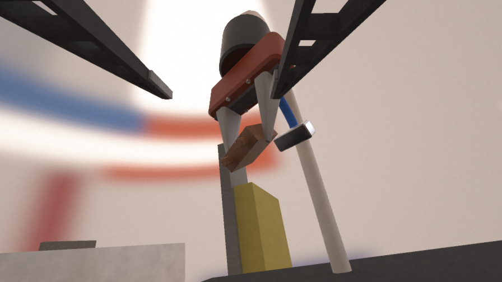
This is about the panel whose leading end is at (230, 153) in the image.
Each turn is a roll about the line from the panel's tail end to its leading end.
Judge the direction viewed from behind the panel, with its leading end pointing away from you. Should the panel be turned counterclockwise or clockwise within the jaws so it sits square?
Counterclockwise
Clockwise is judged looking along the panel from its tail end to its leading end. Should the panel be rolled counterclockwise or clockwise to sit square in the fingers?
Counterclockwise
